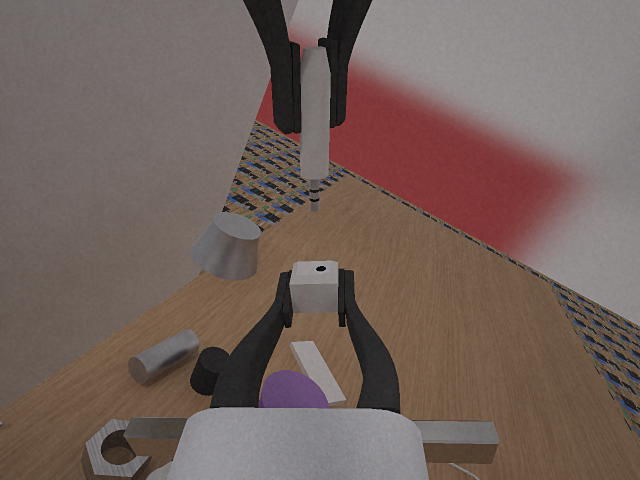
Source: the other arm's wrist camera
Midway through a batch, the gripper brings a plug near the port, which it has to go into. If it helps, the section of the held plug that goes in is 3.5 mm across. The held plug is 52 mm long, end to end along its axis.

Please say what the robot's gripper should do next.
Swing the plug's back end 5° left and 5° away from the camera, pivoting on its tip. Move the plug 1.6 mm toward the camera. Then push it straight in.
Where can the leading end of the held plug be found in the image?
[314, 209]
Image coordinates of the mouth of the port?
[321, 268]
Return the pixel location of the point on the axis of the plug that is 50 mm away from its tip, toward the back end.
[314, 55]
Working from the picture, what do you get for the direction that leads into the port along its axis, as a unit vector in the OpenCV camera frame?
[0.09, 0.87, 0.48]
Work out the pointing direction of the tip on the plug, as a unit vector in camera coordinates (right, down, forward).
[0.01, 0.83, 0.56]
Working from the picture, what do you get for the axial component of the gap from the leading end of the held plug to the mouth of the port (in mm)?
24.1 mm
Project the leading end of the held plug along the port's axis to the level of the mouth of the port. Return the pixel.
[319, 266]
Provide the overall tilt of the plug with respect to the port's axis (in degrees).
7°
